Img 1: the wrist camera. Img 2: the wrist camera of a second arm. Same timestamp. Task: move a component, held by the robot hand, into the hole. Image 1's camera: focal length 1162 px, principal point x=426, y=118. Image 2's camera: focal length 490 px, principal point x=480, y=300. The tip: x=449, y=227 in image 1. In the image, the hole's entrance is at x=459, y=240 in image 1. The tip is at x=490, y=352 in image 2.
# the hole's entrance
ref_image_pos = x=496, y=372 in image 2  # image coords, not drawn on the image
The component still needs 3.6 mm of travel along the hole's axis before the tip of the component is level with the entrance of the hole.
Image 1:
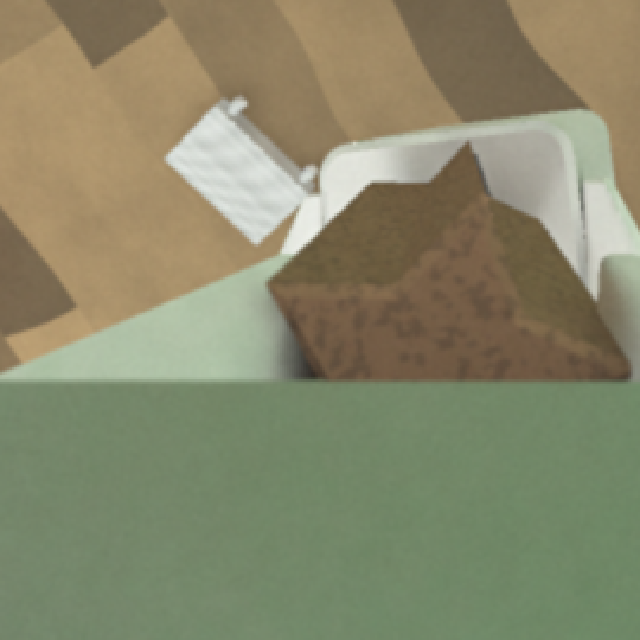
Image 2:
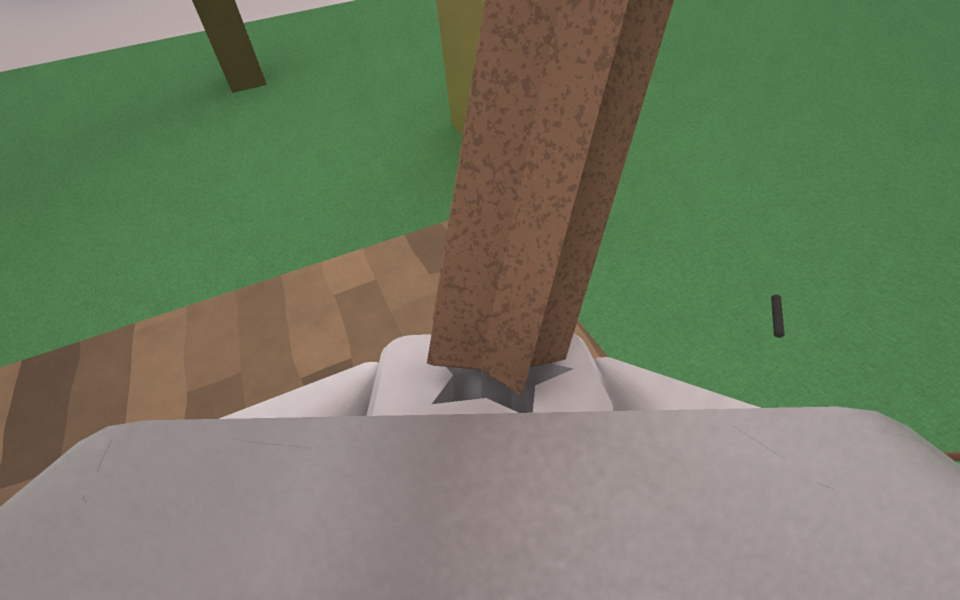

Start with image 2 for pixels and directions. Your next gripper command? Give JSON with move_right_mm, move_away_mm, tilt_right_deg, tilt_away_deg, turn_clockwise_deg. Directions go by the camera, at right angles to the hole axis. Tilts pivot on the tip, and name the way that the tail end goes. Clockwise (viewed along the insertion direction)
{"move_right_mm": 1.2, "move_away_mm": -3.1, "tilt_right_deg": -12, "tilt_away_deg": 0, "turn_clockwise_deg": -2}
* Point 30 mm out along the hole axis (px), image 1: x=424, y=264
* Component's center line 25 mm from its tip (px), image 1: x=448, y=243
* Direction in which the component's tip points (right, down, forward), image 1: [0.03, -0.02, 1.00]
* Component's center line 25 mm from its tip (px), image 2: x=513, y=251
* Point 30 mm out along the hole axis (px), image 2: x=495, y=247
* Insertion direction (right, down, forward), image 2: [0.02, 0.91, 0.41]
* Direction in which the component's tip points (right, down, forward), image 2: [-0.18, 0.90, 0.41]
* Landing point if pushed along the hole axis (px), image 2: x=490, y=365
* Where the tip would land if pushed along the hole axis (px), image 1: x=453, y=225
